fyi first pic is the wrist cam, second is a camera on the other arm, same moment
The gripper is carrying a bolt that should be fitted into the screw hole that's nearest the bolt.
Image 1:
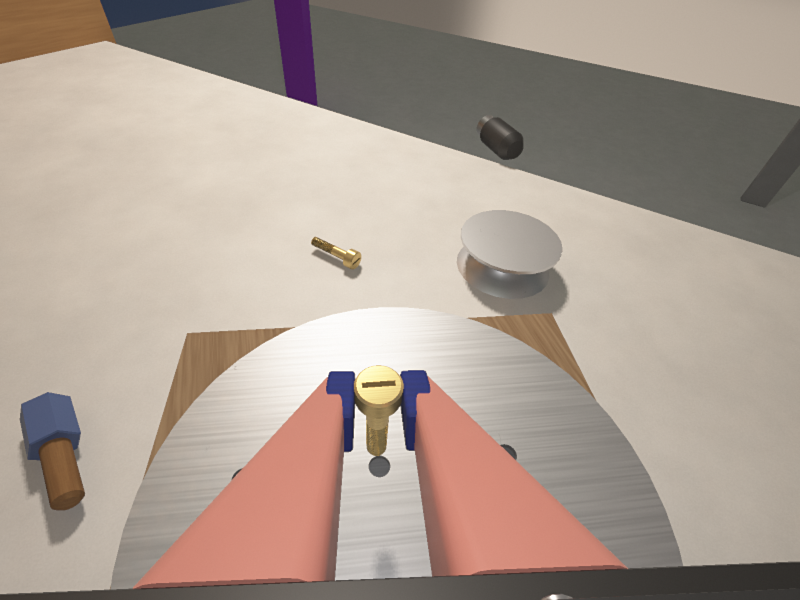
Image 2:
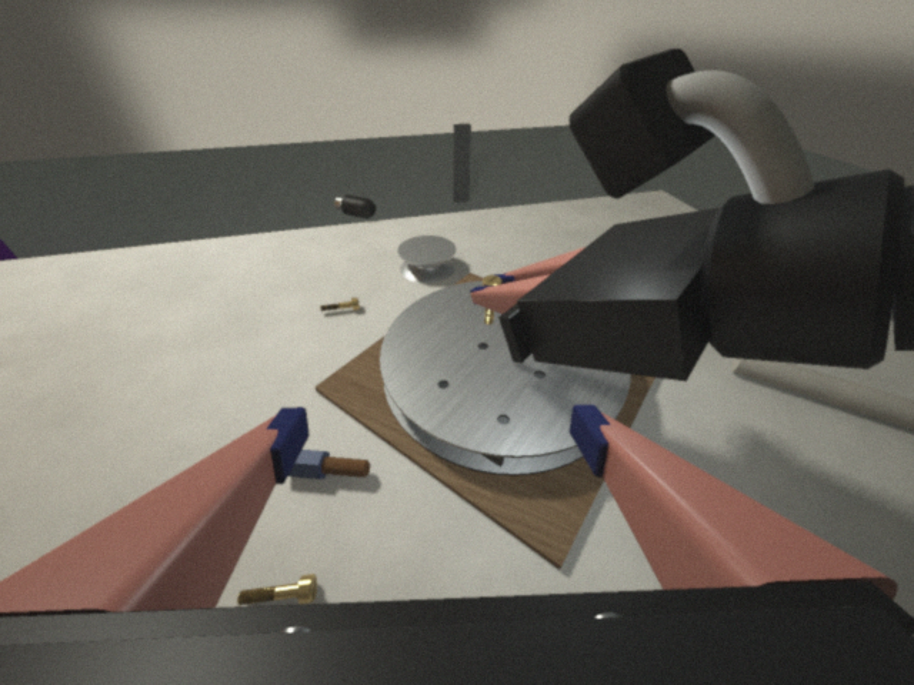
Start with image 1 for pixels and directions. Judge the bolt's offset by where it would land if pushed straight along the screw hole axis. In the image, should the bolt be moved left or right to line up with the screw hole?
Right

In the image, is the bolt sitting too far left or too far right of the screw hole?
Left

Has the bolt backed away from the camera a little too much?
No

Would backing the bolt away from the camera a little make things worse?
No

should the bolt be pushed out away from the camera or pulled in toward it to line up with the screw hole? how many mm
pushed out away from the camera, 4 mm
